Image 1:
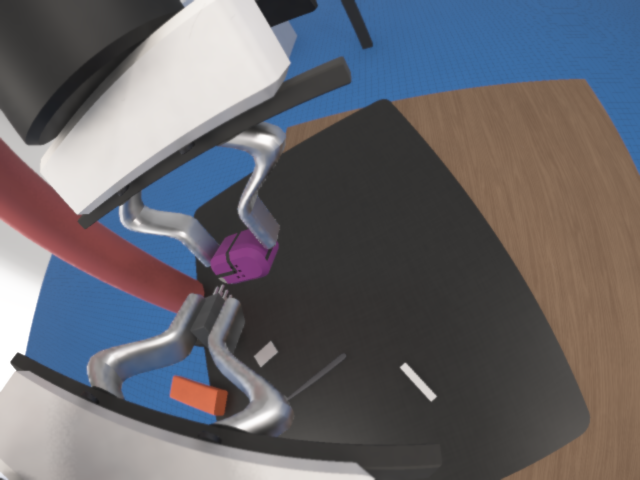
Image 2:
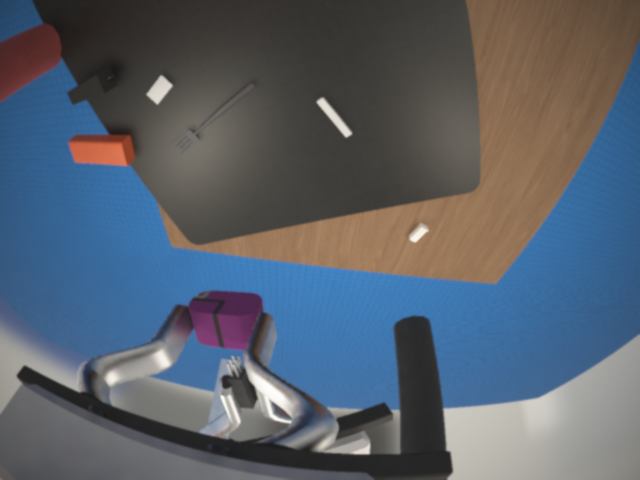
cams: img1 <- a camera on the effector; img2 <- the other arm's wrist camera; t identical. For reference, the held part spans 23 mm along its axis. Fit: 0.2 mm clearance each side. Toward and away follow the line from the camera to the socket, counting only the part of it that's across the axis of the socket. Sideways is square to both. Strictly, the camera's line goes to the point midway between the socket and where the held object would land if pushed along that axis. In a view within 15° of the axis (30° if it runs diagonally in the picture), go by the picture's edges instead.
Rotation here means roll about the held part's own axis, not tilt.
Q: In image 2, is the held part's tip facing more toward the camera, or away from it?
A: Toward
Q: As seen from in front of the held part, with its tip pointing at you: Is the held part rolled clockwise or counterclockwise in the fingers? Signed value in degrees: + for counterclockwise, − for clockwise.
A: -26.4
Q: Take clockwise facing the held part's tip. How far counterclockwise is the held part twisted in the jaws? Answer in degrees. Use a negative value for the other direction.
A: -26.4
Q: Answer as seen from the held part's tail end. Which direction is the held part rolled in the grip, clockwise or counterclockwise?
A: Counterclockwise
